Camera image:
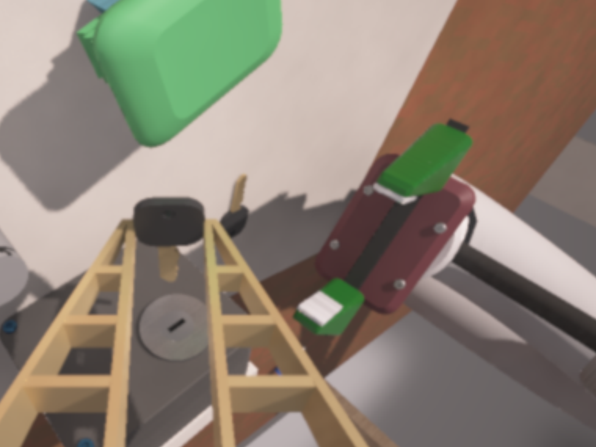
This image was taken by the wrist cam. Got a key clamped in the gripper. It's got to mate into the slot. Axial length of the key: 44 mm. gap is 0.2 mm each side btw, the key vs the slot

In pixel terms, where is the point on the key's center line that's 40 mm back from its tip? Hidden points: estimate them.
(168, 209)
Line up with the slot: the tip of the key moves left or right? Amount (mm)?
Right, 0.8 mm
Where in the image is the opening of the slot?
(176, 325)
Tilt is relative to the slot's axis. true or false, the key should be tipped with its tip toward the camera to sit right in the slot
true
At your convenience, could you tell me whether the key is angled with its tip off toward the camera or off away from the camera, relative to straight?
Away
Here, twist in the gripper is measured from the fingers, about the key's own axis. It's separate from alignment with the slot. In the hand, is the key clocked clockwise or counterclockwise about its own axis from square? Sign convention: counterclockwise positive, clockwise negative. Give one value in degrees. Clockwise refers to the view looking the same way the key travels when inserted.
0
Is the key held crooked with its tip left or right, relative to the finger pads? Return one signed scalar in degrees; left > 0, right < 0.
-1
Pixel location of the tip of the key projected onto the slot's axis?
(174, 288)
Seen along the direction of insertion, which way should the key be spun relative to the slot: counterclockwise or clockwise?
It should be spun counterclockwise.
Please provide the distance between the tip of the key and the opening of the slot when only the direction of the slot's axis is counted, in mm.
24.7 mm
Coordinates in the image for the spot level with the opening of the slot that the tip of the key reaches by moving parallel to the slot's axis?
(173, 316)
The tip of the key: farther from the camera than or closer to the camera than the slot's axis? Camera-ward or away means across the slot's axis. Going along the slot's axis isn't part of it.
Farther
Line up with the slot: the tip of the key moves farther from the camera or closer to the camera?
Closer
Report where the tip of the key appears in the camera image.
(171, 278)
